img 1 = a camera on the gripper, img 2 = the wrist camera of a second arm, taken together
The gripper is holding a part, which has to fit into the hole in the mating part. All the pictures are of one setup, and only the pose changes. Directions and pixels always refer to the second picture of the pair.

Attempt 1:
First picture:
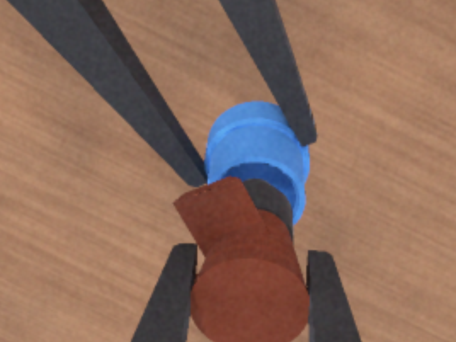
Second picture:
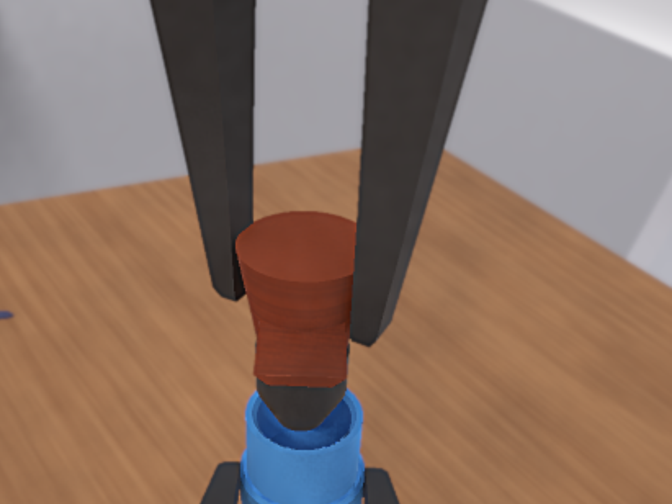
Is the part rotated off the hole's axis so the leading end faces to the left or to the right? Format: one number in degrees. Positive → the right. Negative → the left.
0
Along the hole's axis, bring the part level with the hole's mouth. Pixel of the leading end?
(300, 418)

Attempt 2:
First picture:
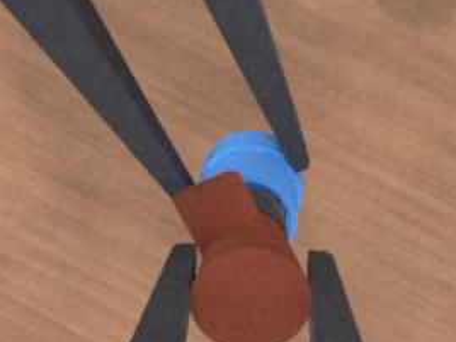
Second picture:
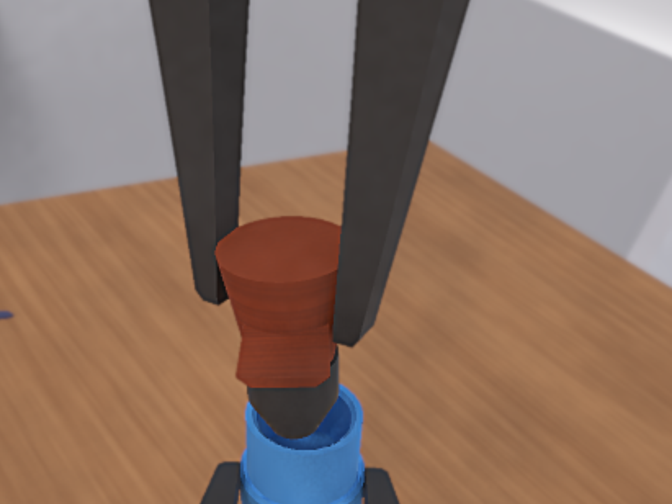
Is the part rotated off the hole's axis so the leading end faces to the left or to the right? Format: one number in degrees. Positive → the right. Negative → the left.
3
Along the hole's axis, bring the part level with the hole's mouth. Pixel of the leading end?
(294, 425)

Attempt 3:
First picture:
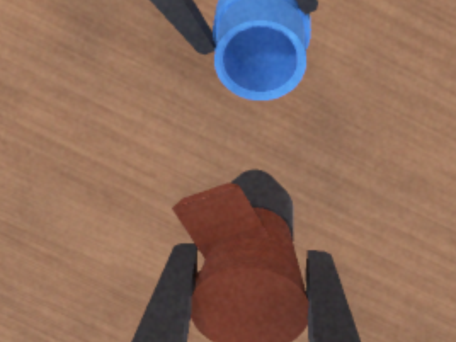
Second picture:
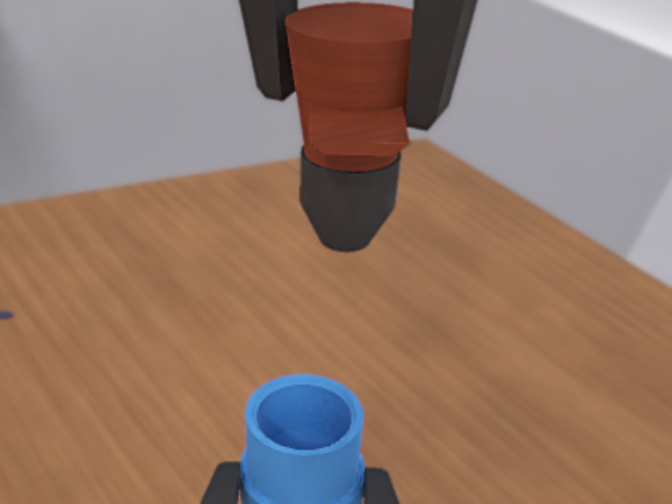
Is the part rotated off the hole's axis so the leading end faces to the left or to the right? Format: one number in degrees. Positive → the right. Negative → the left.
0
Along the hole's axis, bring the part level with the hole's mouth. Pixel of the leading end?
(335, 370)
